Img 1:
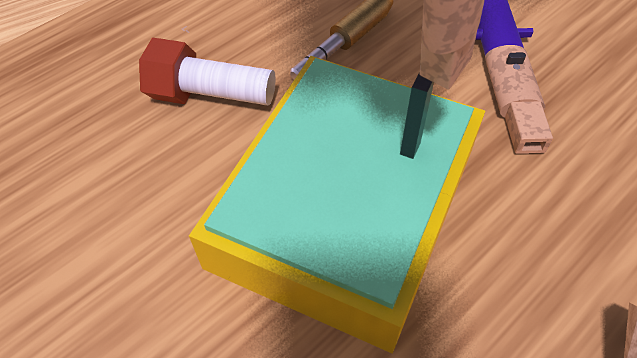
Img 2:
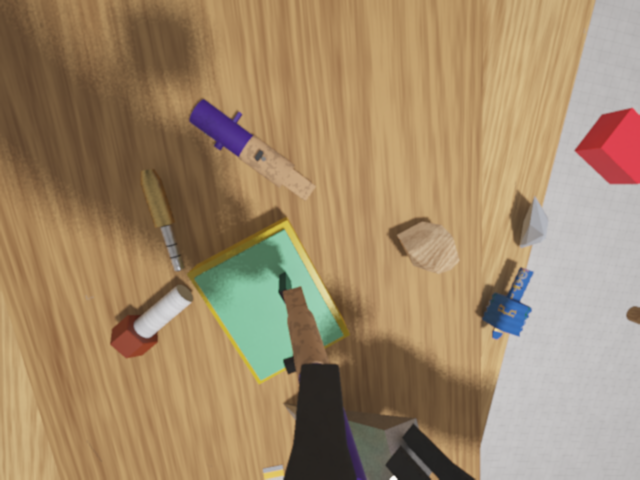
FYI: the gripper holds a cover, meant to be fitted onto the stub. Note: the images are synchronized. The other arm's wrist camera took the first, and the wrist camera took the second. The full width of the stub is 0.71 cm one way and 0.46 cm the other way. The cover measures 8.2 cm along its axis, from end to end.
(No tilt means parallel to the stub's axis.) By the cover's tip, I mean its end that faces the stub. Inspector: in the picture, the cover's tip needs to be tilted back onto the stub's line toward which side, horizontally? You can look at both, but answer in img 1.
Left
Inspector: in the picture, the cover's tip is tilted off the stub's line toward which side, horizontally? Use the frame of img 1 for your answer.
Right
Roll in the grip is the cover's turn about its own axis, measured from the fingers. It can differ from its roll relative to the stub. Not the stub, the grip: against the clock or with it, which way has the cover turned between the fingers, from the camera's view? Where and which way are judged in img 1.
against
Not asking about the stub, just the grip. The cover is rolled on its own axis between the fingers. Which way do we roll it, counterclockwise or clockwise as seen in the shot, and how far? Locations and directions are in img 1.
Clockwise, 15.5°
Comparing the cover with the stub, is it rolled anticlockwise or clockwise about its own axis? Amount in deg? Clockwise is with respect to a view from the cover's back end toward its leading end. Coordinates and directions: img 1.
Clockwise, 11.9 degrees
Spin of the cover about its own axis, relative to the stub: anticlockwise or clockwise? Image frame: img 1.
Clockwise
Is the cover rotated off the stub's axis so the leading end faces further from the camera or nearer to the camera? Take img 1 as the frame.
Further
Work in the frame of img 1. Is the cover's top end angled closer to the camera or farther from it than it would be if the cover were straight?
It's angled closer to the camera.
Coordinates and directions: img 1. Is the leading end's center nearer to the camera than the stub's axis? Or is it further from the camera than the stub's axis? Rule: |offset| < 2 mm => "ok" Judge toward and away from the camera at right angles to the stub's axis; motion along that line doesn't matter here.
ok
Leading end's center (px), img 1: [445, 66]
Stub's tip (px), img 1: [423, 81]
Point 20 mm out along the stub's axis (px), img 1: [435, 23]
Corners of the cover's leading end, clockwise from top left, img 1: [442, 42], [472, 57], [448, 90], [418, 75]
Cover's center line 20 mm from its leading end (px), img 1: [451, 19]
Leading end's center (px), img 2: [295, 297]
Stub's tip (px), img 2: [285, 296]
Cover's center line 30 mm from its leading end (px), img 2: [306, 342]
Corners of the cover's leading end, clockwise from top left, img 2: [282, 291], [301, 285], [307, 304], [289, 310]
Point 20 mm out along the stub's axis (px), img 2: [285, 313]
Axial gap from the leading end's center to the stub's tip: 8 mm
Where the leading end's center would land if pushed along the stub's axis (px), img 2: [294, 292]
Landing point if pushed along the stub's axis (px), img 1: [440, 87]
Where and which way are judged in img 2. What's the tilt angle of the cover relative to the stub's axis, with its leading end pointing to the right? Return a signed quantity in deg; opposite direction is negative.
-5.8
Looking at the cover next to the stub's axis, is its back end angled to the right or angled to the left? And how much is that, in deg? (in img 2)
Right, 5.8 degrees
